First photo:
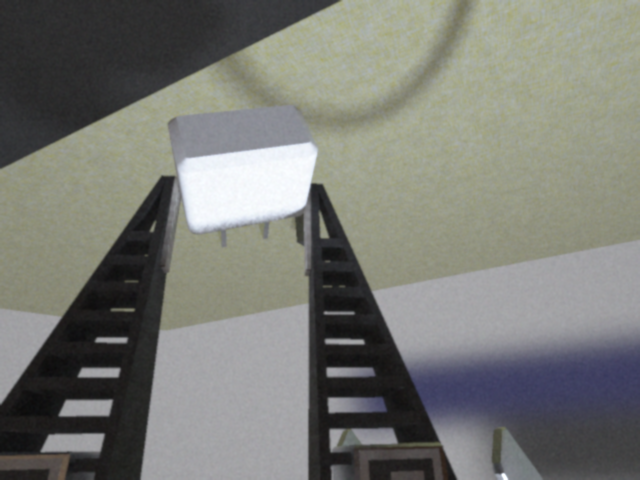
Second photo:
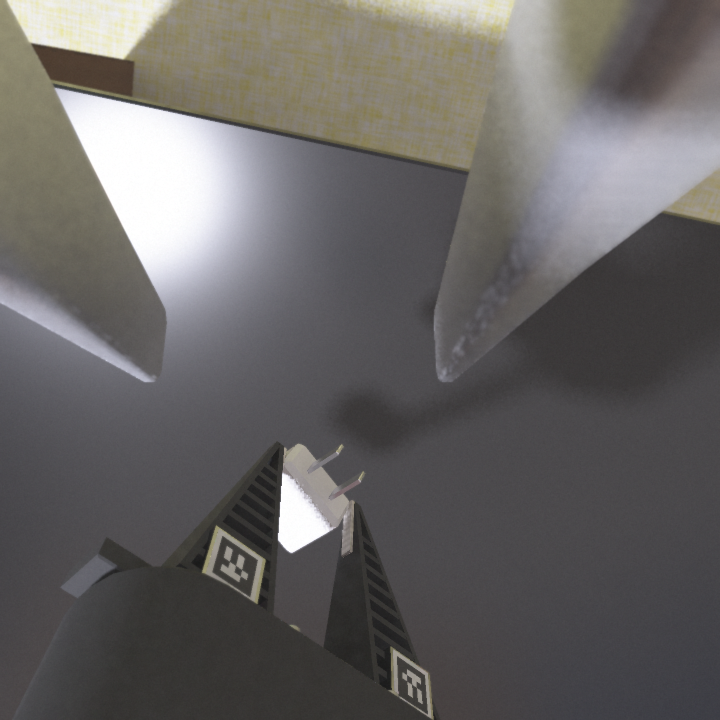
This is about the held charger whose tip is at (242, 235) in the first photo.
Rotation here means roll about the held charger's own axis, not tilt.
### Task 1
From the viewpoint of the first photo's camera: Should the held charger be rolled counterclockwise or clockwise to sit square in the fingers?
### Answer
clockwise
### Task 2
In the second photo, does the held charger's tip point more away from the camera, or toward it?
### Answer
toward
